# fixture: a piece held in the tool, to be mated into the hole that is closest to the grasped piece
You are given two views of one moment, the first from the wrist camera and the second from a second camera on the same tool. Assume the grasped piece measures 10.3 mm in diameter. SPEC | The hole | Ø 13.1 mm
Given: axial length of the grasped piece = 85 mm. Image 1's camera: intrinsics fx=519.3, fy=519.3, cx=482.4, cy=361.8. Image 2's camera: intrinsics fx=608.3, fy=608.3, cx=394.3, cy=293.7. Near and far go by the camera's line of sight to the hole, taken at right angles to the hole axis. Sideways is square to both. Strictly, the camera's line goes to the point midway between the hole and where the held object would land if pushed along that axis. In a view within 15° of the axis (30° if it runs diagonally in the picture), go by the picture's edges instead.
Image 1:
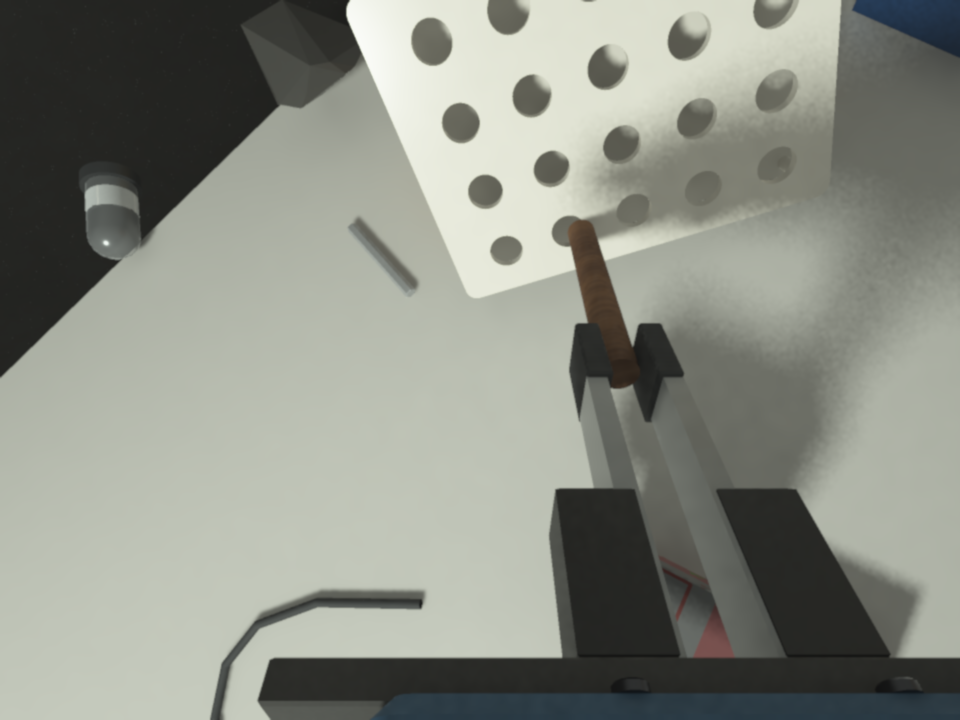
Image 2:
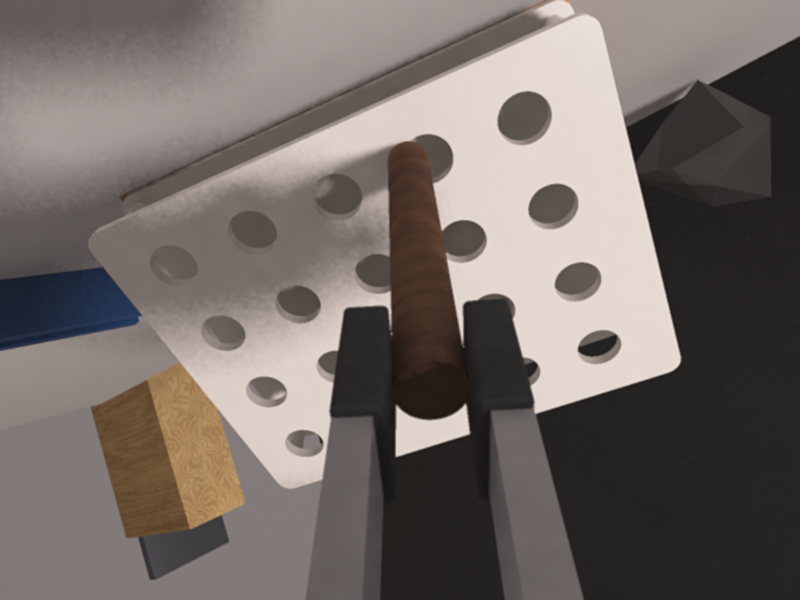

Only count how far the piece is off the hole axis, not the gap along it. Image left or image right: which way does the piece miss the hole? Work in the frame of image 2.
Image left

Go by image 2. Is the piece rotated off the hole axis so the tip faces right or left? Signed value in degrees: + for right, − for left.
-1
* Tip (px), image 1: (580, 231)
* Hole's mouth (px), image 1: (568, 231)
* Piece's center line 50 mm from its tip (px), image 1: (599, 301)
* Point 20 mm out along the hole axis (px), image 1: (574, 255)
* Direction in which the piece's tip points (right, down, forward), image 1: [0.03, -0.63, 0.78]
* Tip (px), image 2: (408, 161)
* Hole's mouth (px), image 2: (427, 159)
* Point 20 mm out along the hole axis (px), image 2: (431, 191)
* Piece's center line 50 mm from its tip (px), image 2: (418, 259)
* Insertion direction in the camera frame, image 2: [0.00, -0.54, 0.84]
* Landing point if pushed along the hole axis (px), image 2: (408, 160)
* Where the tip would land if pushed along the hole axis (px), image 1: (580, 231)

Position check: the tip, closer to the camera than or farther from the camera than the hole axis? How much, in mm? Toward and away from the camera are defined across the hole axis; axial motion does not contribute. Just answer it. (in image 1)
Farther, 1.8 mm
